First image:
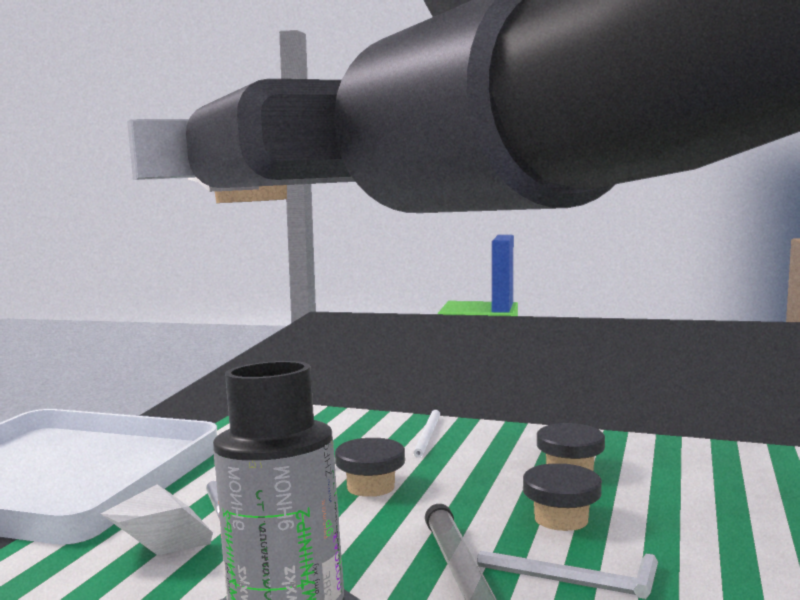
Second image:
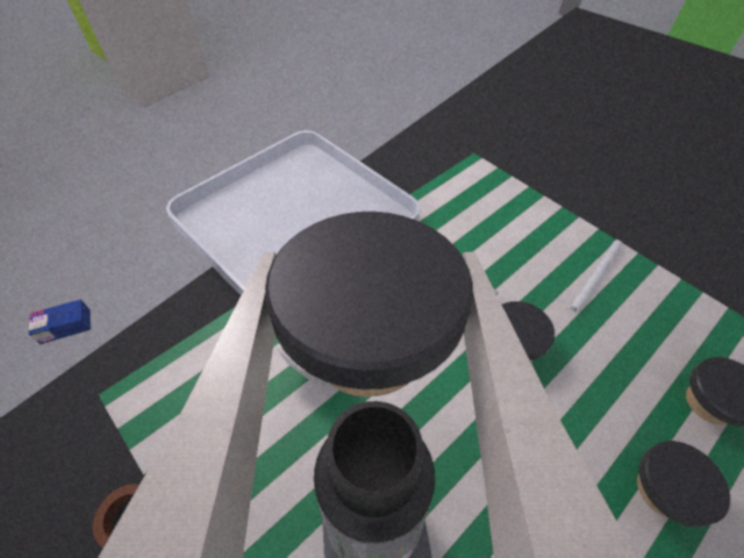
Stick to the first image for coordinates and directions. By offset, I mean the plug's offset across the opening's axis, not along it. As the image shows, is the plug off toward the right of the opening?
No

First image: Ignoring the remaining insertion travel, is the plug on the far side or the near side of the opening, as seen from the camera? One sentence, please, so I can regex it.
It is on the near side.

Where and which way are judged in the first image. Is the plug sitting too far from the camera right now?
No

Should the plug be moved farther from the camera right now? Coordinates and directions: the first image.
Yes
